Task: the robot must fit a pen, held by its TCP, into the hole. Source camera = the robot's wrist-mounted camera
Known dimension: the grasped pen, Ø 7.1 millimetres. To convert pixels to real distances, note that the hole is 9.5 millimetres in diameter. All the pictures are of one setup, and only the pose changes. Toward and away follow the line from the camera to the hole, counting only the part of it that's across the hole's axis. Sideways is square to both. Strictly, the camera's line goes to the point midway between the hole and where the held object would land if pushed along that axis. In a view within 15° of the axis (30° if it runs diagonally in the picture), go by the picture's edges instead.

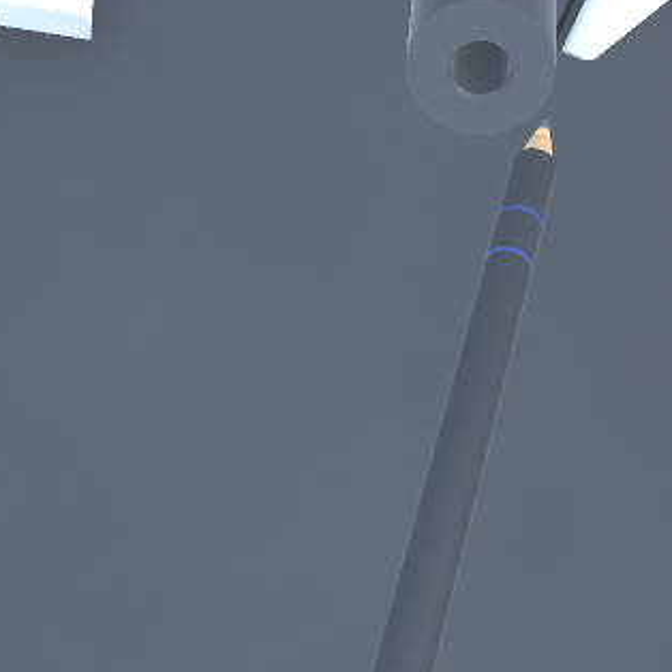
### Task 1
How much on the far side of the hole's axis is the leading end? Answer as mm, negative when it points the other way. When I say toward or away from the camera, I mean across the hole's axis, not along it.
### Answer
+1
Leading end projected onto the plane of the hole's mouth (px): (546, 78)
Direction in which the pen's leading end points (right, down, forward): [0.22, -0.85, 0.49]

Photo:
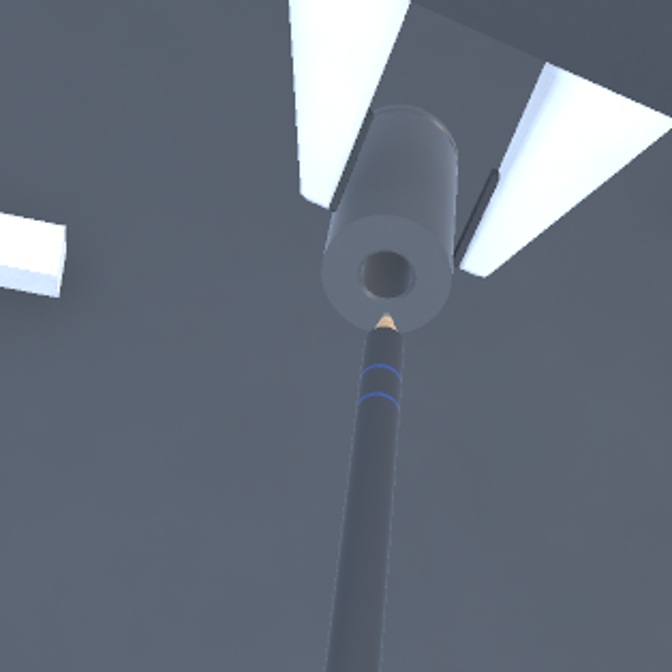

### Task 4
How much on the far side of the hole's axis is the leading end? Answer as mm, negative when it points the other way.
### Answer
+3
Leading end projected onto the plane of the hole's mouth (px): (389, 294)
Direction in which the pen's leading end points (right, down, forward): [0.03, -0.68, 0.73]

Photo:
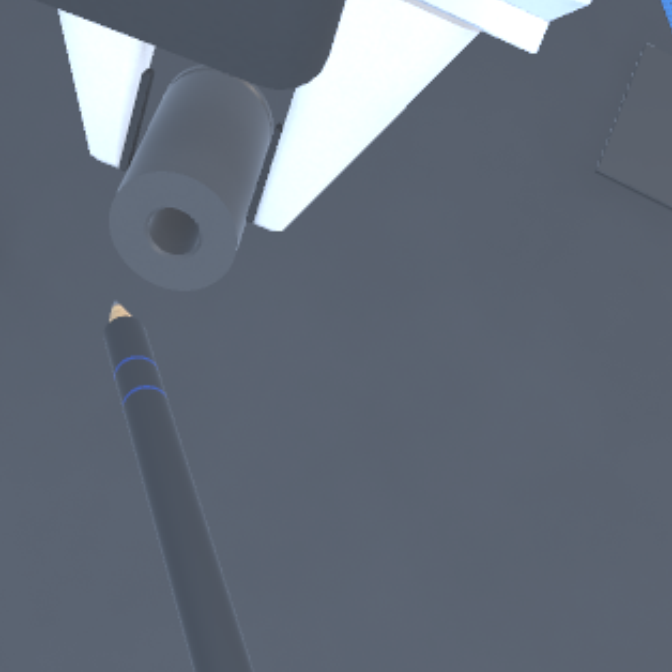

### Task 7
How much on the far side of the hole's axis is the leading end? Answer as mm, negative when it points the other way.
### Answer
+4
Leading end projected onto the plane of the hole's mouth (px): (143, 237)
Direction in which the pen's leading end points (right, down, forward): [-0.31, -0.68, 0.66]

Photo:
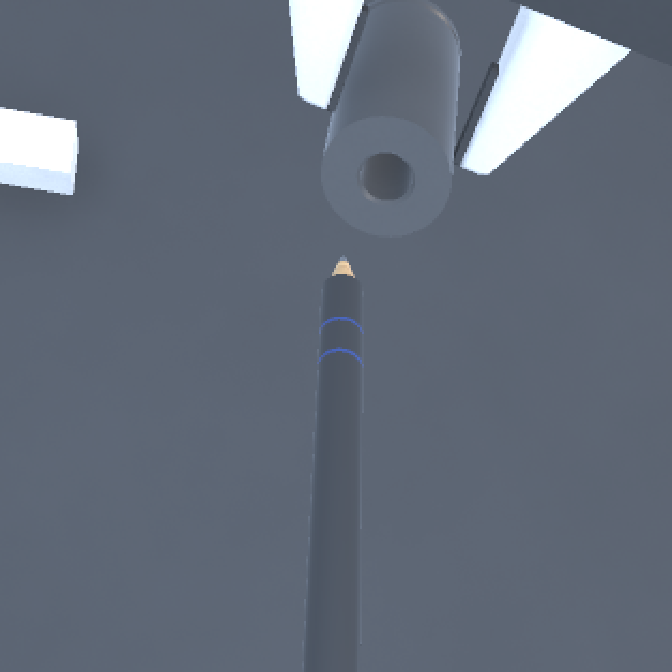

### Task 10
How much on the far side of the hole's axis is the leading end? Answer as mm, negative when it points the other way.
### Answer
+5
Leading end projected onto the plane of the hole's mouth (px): (353, 195)
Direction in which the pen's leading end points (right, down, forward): [-0.03, -0.74, 0.67]

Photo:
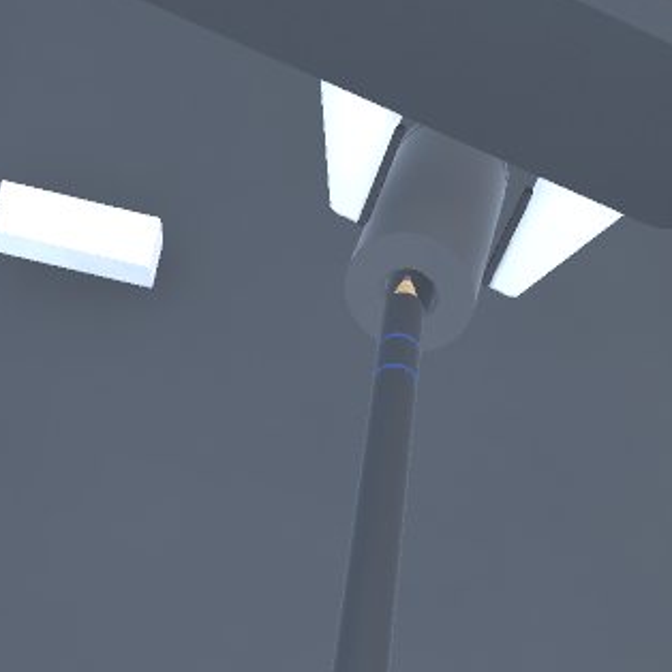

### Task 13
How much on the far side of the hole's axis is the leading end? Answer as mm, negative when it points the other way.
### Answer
-4
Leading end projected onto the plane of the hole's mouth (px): (409, 273)
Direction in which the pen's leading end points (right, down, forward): [0.06, -0.72, 0.69]

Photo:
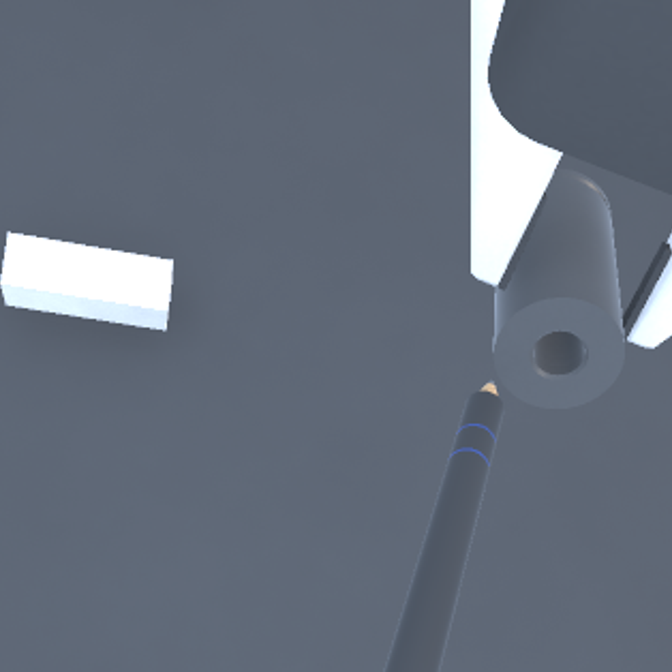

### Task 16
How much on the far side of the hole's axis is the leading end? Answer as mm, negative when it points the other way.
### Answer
+5
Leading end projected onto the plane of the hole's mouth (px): (491, 381)
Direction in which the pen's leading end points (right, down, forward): [0.17, -0.60, 0.78]

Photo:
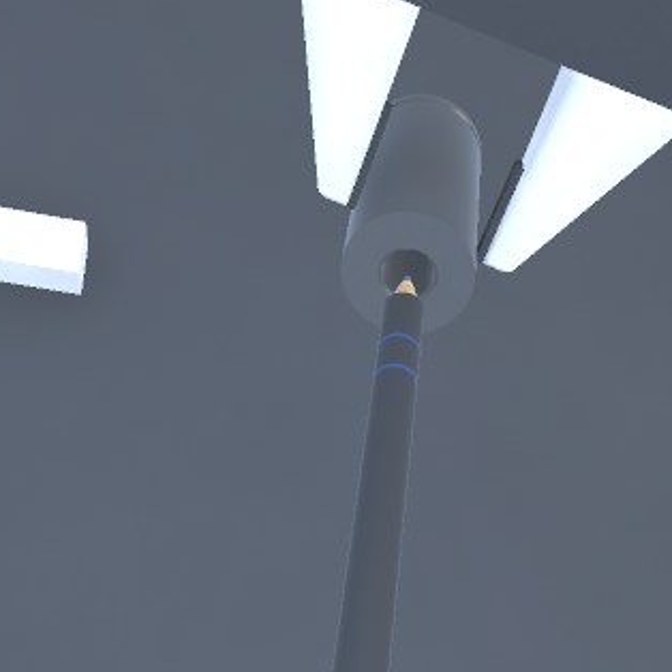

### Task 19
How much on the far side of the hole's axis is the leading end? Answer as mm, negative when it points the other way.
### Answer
0
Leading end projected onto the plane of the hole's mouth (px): (407, 275)
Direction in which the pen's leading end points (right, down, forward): [0.06, -0.72, 0.69]

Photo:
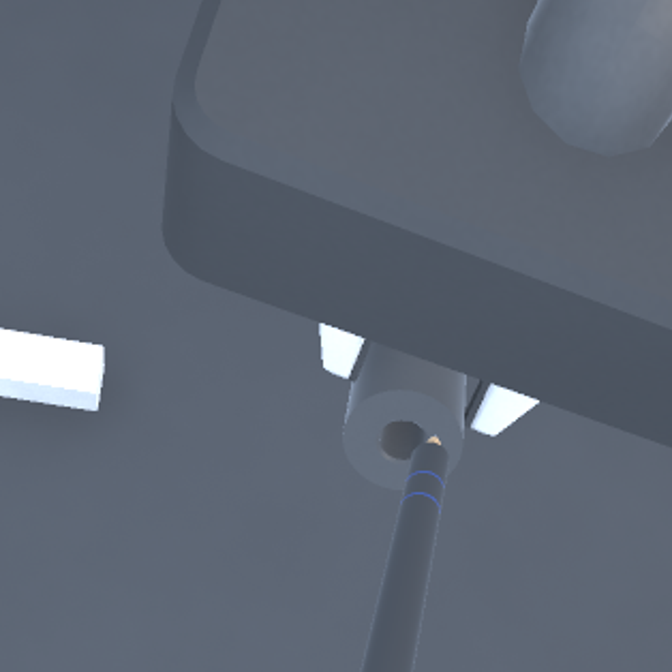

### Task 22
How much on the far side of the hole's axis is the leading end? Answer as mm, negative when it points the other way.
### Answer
-5
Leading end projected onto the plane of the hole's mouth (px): (436, 424)
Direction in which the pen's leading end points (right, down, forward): [0.09, -0.53, 0.84]
